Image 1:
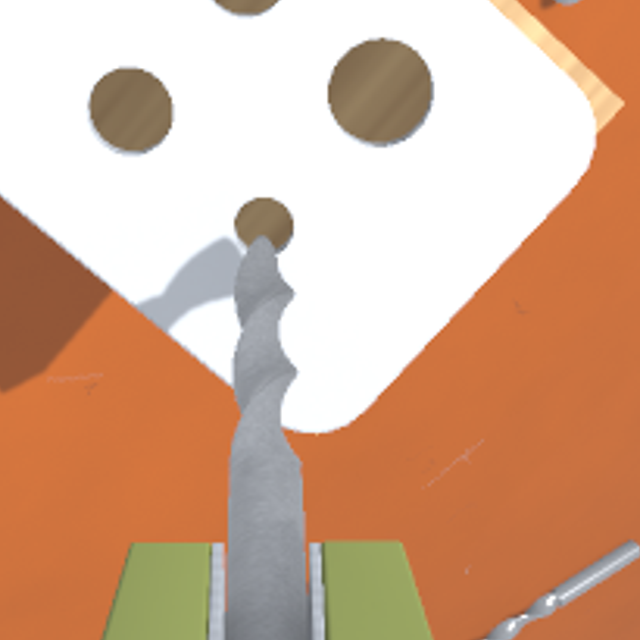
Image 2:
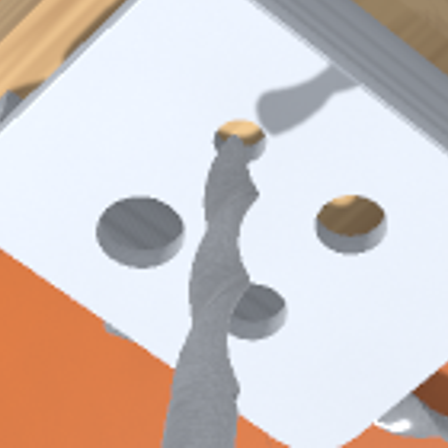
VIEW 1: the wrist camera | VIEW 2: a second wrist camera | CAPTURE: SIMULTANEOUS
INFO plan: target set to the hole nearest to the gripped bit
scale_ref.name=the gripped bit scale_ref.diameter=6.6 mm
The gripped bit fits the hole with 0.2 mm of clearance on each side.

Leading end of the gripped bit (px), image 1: [264, 262]
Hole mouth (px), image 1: [263, 227]
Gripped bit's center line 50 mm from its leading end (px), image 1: [266, 527]
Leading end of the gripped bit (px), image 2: [236, 159]
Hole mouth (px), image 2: [240, 141]
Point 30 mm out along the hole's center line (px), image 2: [221, 347]
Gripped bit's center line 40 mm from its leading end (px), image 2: [206, 388]
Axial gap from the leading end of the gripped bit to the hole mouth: 5.9 mm
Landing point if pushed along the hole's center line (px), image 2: [239, 125]
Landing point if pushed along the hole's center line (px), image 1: [265, 250]
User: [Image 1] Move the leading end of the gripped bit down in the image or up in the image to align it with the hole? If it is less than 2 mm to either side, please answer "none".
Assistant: Up
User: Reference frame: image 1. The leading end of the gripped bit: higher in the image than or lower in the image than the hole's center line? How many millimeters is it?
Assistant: Lower, 2.6 mm
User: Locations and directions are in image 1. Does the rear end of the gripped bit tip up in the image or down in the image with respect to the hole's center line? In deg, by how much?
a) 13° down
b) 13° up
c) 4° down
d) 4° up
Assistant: a
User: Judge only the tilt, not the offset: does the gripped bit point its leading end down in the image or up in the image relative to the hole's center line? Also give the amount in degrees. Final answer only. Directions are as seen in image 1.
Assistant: Up, 13°
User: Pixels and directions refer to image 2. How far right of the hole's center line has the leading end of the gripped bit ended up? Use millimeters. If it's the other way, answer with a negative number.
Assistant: -0.3
